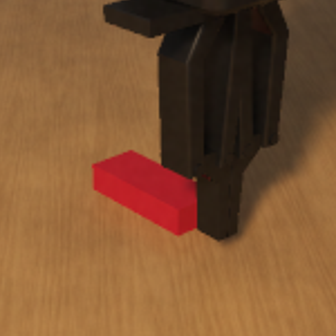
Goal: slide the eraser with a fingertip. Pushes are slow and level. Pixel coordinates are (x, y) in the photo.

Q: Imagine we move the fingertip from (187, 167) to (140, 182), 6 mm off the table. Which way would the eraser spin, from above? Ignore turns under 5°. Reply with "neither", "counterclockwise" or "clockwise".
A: counterclockwise
